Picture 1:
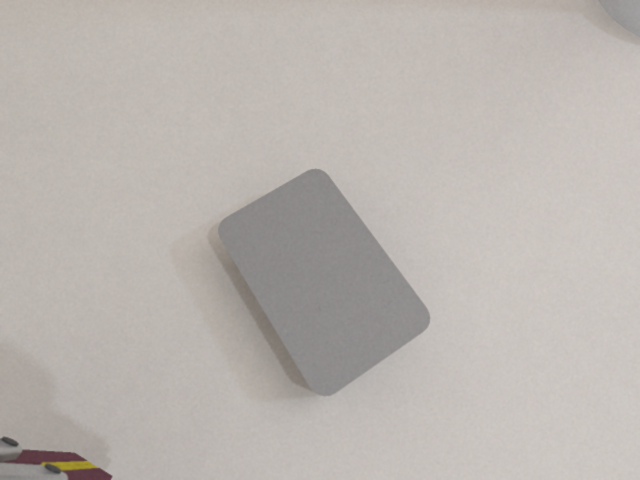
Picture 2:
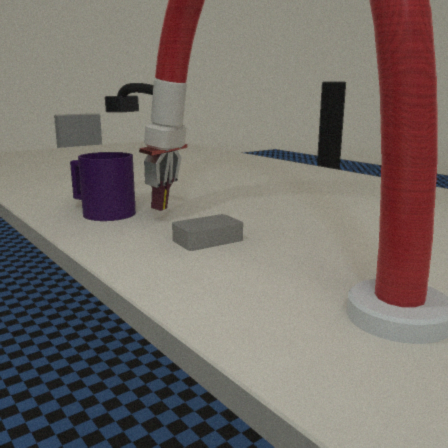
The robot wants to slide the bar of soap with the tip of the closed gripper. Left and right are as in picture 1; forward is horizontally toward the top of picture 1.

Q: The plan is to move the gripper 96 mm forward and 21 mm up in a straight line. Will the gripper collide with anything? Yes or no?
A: No
